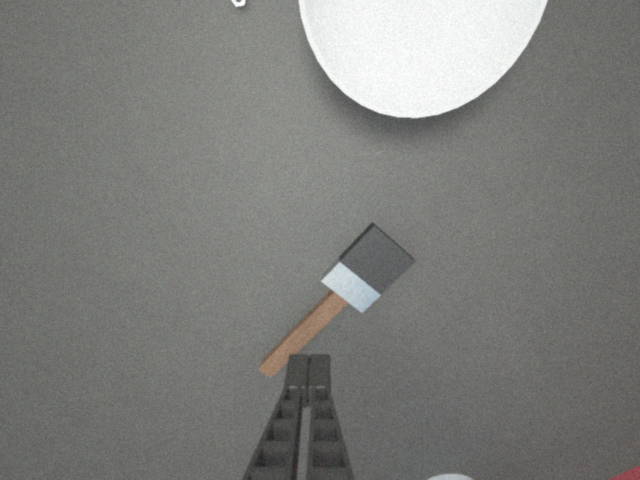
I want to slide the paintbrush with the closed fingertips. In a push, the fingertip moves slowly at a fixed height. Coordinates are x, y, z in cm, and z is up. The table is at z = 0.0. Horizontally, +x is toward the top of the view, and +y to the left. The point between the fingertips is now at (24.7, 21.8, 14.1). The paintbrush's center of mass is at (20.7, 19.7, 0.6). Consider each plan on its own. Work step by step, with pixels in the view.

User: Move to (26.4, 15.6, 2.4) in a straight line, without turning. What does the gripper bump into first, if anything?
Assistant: Path of the gripper's tip: (309, 363) to (390, 248)
Height above the table: 14.1 cm to 2.4 cm
Nothing is in the way.
Answer: Nothing

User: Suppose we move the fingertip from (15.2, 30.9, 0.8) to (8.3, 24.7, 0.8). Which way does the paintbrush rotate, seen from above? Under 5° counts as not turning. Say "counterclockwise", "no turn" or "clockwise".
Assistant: Center of mass: (339, 296)
Path: (230, 342) to (291, 395)
Looking along the push, its line passes 12.0 cm right of the center of mass.
Pushing on the right turns it counterclockwise.
Answer: counterclockwise
